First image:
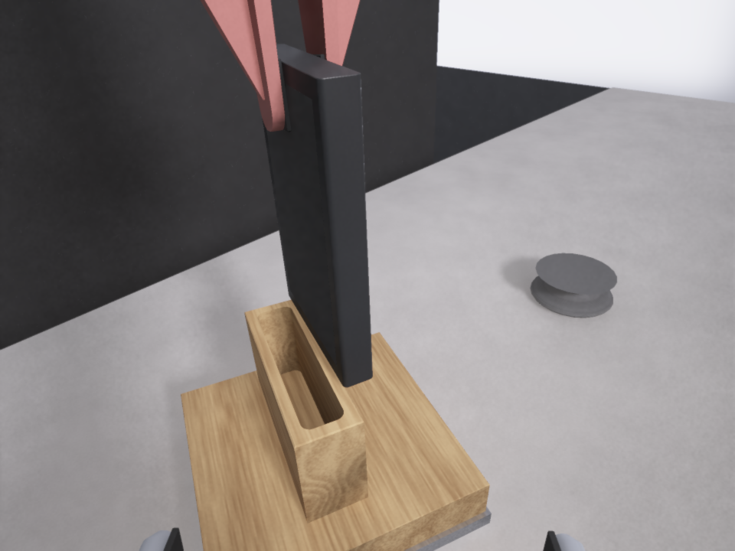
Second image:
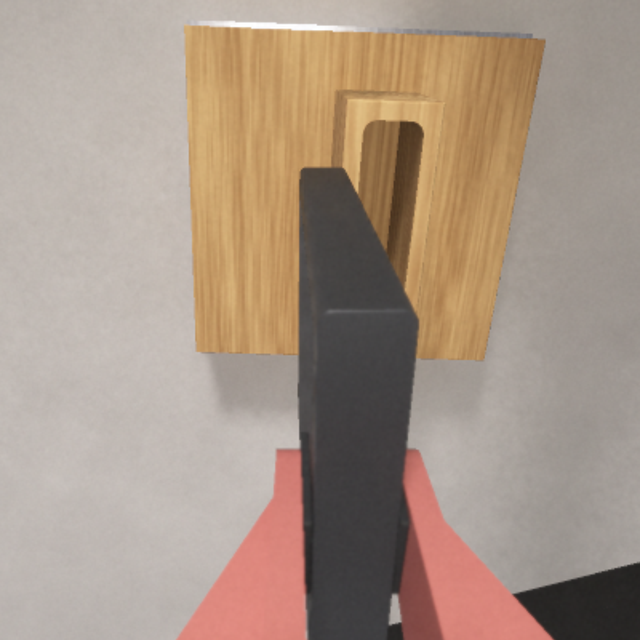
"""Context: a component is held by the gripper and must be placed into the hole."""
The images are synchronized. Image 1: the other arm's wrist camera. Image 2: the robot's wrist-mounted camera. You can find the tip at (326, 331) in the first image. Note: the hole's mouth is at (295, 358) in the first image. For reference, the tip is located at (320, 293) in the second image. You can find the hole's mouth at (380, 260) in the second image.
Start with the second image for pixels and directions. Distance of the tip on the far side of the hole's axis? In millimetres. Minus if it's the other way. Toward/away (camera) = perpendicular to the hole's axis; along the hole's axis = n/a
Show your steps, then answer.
The second image: tip at (320, 293), hole at (380, 260)
The first image: tip at (326, 331), hole at (295, 358)
Let g be the gap along the axis, d the offset away from the second image's camera, and s the offset to the right in the second image
s ≈ -15.3 mm
In the second image it looks 0.7 mm out along the axis: 0.3 g + 0.94 d + 0.15 s = 0.7
In the first image it looks 7.5 mm out along the axis: 0.75 g + 0.57 d - 0.34 s = 7.5
Solving: g = 0.8 mm, d = 2.9 mm
Final answer: 2.9

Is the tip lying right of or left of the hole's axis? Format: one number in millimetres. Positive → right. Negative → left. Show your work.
Tip at (320, 293), hole at (380, 260)
Gap along the axis ≈ 0.8 mm
Pushed straight in, it lands at (320, 292)
Its miss has a component of 66.8 px left
Scale that way ≈ 4.36 px/mm
Offset = 66.8 / 4.36 = 15.3 mm
Final answer: -15.3
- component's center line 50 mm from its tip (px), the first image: (312, 198)
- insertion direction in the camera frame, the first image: [0.03, 0.85, 0.53]
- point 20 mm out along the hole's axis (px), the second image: (392, 288)
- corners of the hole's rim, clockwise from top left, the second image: (363, 119), (425, 121), (394, 377), (342, 376)
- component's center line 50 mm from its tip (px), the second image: (334, 390)
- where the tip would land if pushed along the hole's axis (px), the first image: (326, 332)
